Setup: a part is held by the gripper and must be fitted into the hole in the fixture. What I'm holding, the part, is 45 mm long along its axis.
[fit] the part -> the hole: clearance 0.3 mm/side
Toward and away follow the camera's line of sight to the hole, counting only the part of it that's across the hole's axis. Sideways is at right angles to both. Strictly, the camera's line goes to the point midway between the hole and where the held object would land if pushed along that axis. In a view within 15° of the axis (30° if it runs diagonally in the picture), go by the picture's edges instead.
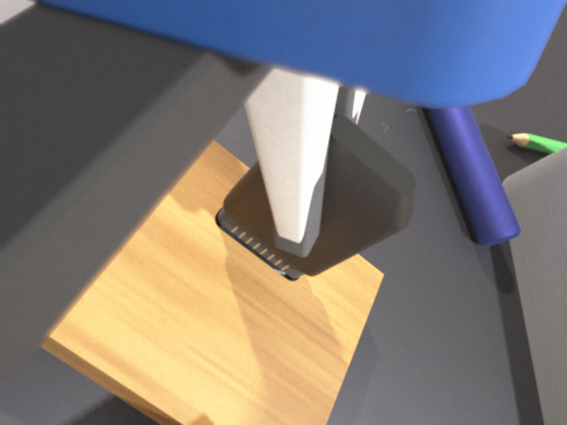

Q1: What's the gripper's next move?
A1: It's lined up and straight, so push it straight in.
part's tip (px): [262, 242]
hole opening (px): [260, 243]
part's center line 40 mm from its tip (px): [357, 168]
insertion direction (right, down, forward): [-0.47, 0.38, 0.80]
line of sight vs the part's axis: 33 degrees
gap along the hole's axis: 1.0 mm
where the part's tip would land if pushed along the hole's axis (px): [260, 243]
